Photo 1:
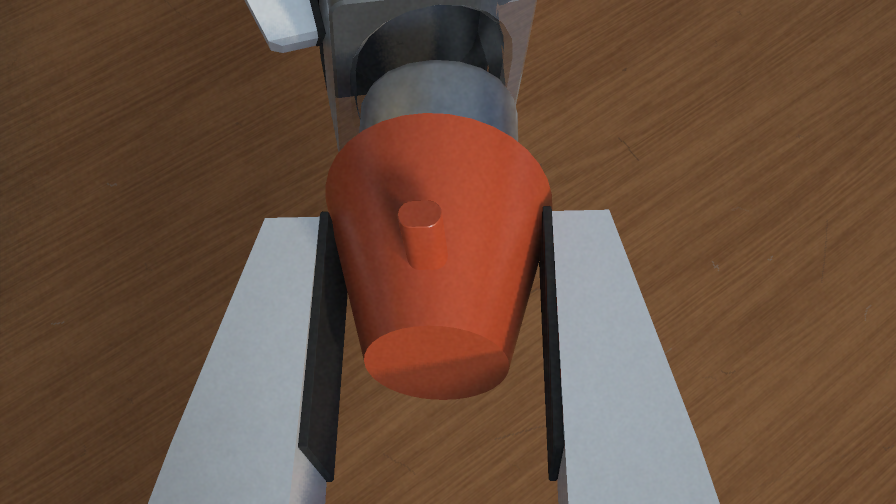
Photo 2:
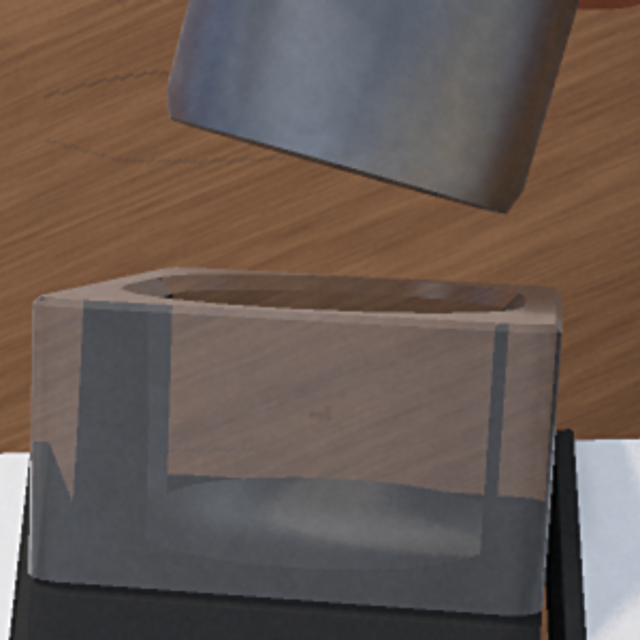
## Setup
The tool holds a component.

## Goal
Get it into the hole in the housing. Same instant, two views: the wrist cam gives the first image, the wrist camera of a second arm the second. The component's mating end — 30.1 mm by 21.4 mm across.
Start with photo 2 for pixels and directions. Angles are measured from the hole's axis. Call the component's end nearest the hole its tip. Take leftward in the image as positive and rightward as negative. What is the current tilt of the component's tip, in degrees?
13°

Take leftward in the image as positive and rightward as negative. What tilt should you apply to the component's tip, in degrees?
-13°

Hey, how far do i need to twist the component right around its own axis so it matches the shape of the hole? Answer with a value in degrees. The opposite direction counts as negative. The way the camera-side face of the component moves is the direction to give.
-8

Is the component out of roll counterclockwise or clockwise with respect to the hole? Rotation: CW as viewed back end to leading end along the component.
counterclockwise

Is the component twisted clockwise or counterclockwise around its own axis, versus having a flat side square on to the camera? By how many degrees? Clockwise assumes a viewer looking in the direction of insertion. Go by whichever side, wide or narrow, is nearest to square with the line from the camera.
1° counterclockwise

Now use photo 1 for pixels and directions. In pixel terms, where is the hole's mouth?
(431, 87)

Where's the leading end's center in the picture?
(441, 127)

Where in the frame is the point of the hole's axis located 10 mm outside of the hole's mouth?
(445, 141)

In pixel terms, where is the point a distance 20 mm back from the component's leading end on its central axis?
(439, 250)

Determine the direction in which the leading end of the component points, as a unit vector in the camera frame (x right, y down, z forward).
[0.01, -0.88, 0.47]

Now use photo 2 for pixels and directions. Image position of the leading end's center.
(337, 166)

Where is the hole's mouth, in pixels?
(331, 291)

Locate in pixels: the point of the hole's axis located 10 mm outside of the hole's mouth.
(339, 123)

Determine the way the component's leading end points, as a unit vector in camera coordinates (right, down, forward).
[-0.27, 0.94, 0.19]

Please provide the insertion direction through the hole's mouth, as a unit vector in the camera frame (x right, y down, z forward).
[-0.04, 0.98, 0.20]

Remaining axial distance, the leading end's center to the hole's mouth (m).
0.007 m

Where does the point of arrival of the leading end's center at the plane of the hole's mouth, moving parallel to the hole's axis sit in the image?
(331, 291)

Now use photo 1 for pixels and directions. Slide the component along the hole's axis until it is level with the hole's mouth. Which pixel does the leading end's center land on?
(430, 87)
